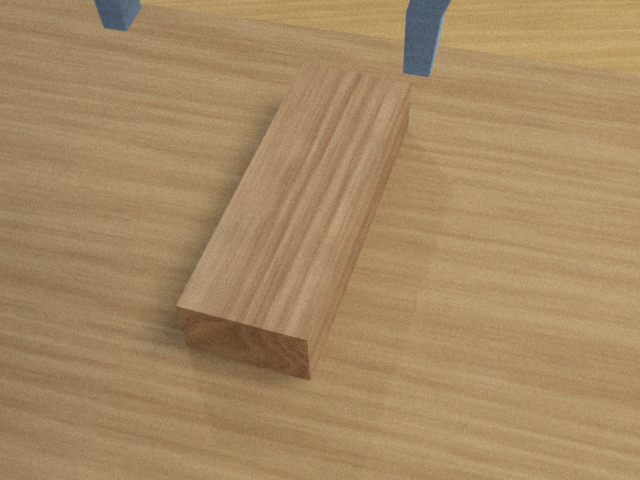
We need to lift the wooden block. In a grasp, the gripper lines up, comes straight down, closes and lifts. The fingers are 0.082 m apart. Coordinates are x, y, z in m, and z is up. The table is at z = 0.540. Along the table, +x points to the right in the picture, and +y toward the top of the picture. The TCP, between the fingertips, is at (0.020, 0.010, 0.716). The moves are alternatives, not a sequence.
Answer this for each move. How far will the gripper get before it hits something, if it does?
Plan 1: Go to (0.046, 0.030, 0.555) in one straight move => About 0.148 m
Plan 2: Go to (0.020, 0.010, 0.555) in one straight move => About 0.146 m
